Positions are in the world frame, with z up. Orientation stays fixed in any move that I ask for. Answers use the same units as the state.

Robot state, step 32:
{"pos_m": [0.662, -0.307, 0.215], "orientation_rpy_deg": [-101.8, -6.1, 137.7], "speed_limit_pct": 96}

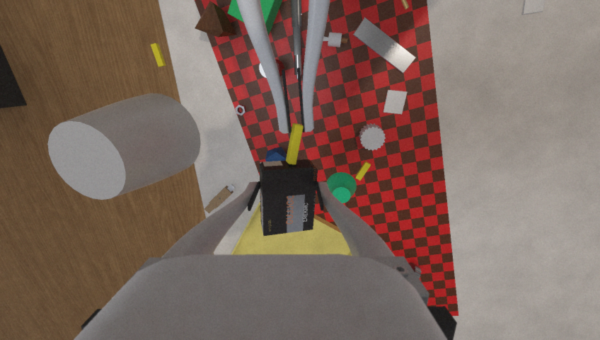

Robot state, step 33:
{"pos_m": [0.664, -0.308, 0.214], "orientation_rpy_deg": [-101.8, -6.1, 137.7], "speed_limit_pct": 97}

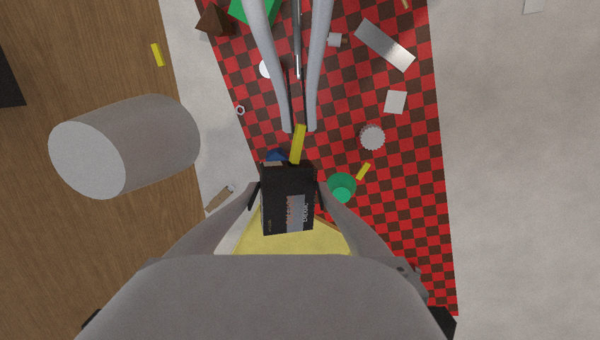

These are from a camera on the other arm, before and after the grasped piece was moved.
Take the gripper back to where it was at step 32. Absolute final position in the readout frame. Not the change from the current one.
[0.662, -0.307, 0.215]
